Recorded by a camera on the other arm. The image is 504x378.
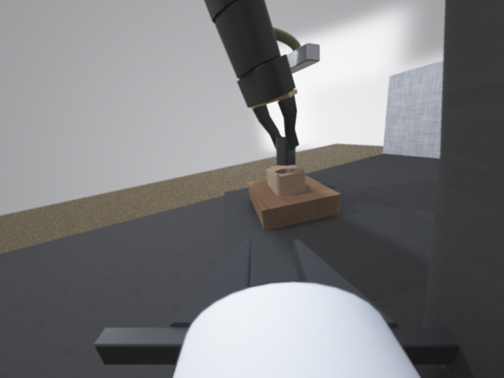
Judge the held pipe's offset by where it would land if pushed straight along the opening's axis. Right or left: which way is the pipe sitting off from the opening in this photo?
right

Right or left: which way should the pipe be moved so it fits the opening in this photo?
left

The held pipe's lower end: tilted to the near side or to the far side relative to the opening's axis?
Near side

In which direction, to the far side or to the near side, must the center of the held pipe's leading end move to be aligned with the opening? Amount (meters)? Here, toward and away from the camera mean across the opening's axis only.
Can't tell exactly from this view: somewhere between 0.0050 m to the near side and 0.0250 m to the far side. I'd look again from closer, or from another side.

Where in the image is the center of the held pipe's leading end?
(285, 164)

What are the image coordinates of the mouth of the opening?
(284, 171)

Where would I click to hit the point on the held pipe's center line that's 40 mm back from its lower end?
(285, 142)

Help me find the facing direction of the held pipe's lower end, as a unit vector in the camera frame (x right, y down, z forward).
[0.04, 0.98, 0.20]

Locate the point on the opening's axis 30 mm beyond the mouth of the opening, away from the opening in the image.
(283, 155)

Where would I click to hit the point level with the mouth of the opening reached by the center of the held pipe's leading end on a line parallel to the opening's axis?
(286, 171)
